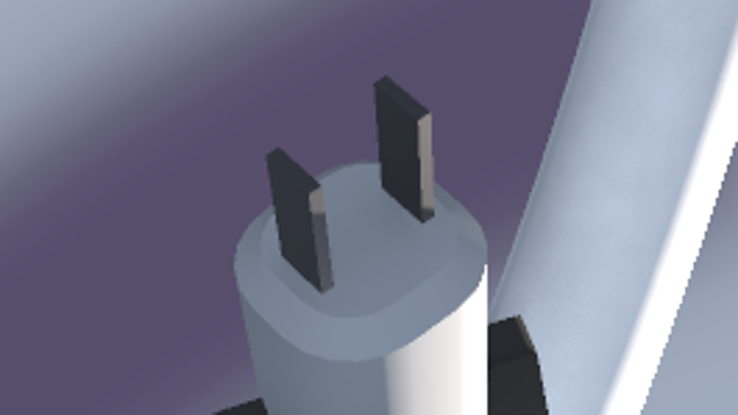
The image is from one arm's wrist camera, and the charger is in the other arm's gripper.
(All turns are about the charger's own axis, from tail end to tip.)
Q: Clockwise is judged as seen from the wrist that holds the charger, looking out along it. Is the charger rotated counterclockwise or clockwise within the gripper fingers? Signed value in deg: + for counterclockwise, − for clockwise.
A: -20

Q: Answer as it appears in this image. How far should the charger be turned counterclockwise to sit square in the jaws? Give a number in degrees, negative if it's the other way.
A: -20

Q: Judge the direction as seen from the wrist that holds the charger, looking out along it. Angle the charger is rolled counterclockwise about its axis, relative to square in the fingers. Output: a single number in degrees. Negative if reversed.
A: -20

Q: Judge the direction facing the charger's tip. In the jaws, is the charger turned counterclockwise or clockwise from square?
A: counterclockwise
